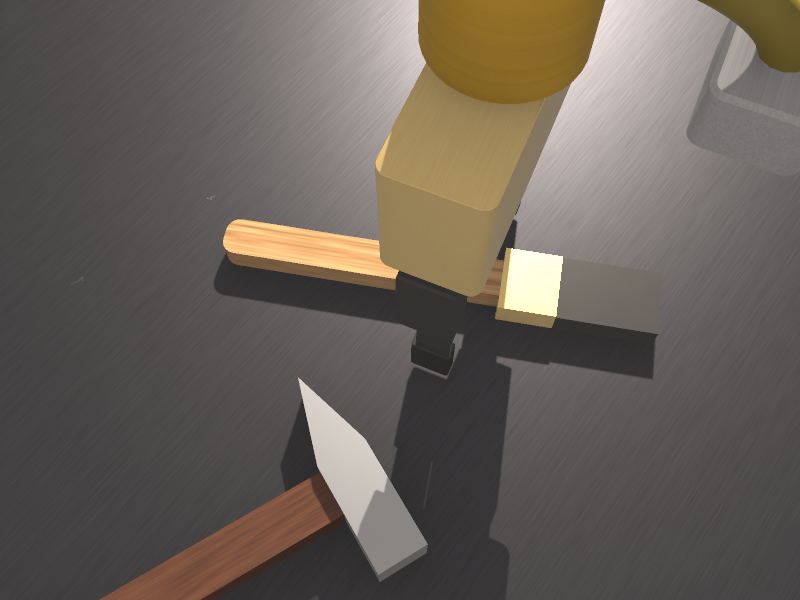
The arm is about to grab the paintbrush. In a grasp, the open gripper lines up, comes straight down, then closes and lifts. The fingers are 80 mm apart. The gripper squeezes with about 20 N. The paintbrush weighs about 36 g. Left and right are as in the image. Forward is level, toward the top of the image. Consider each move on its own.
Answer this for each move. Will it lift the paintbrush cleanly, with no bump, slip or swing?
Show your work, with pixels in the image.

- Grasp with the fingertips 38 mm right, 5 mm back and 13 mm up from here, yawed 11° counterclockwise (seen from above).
Open fingertips: (544, 358) and (568, 200)
Their height above the table: 18 mm
Way in: clear.
Between the pads: nothing. They close 5 mm short of it.
Answer: No

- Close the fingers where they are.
Open fingertips: (435, 354) and (498, 210)
Their height above the table: 5 mm
Way in: clear.
The fingers overlap it by 7 mm from their tips.
Width at the pads: 21 mm
Once gripped, the pads press on it head-on.
Weight: about 36 g
Center of mass: (465, 278), 2 mm horizontally from the middle of where it's gripped
The pads can hold that.
Answer: Yes

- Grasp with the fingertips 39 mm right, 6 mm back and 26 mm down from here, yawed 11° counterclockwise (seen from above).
Open fingertips: (533, 390) and (556, 243)
Their height above the table: -21 mm
Way in: a finger hits the table at (556, 379).
Answer: No
